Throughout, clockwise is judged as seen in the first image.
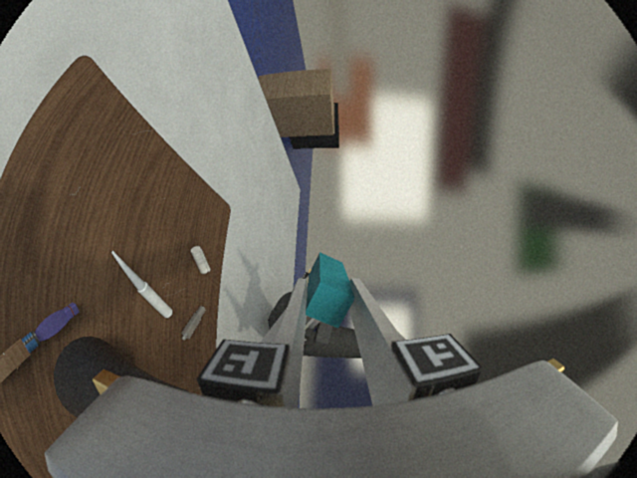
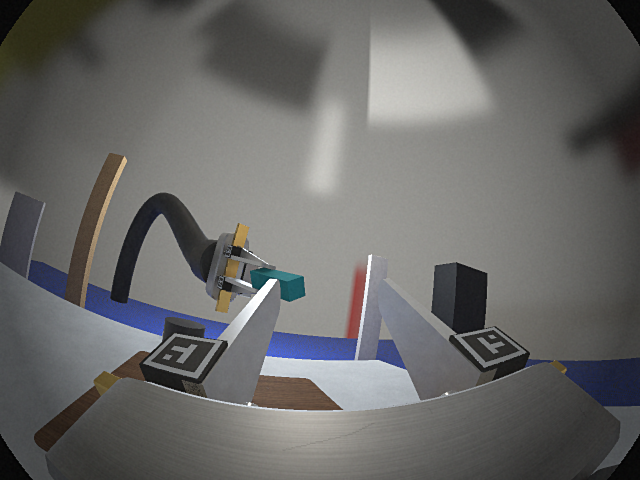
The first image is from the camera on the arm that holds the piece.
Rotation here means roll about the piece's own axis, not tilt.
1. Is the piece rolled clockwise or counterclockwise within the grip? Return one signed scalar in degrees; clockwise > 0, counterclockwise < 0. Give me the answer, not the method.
25.2
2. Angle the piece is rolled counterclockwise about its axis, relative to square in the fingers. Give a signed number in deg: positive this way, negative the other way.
-25.2
